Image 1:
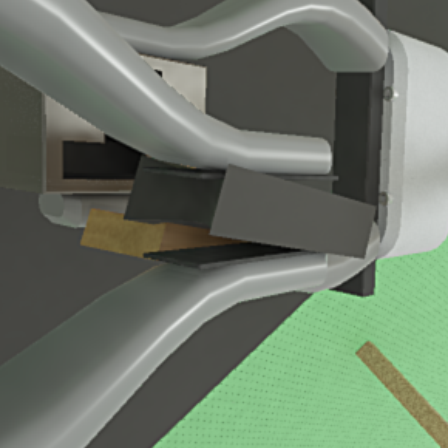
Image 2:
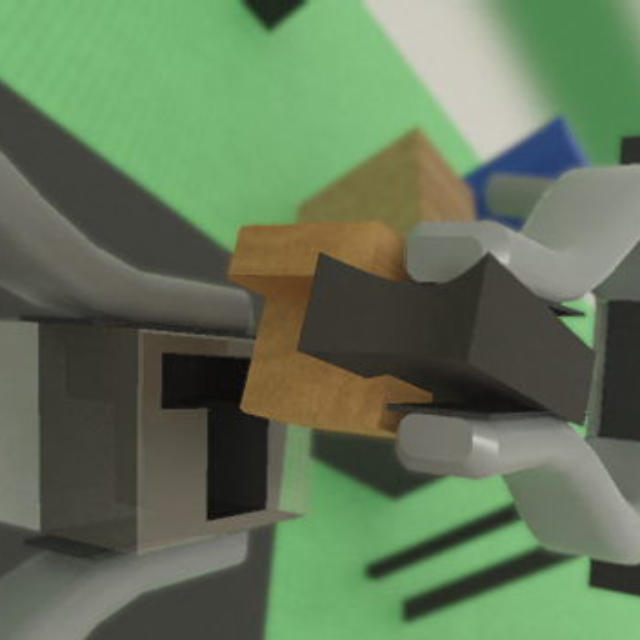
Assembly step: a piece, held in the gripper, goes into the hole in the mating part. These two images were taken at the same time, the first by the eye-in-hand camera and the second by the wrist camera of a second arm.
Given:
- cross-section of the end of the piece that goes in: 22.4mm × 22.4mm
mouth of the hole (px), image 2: (239, 437)
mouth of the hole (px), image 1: (134, 123)
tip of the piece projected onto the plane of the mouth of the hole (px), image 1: (134, 193)
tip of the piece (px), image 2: (284, 340)
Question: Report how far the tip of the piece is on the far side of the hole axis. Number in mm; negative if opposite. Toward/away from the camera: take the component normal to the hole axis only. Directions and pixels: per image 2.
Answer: -1.2
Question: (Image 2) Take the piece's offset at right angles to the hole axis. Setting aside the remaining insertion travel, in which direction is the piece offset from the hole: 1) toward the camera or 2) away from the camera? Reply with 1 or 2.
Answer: 1
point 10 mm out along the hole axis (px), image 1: (166, 125)
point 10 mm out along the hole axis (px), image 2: (291, 444)
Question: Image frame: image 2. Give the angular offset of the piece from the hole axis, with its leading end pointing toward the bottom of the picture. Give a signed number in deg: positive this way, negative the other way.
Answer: 0
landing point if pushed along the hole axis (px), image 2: (241, 337)
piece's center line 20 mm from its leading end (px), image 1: (228, 207)
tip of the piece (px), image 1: (160, 197)
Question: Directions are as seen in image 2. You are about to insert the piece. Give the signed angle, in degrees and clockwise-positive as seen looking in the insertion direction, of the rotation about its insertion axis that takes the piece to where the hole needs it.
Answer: -14°
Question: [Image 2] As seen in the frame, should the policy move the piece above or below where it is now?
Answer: Below
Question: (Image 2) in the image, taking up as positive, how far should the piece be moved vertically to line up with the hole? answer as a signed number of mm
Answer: -14.3 mm
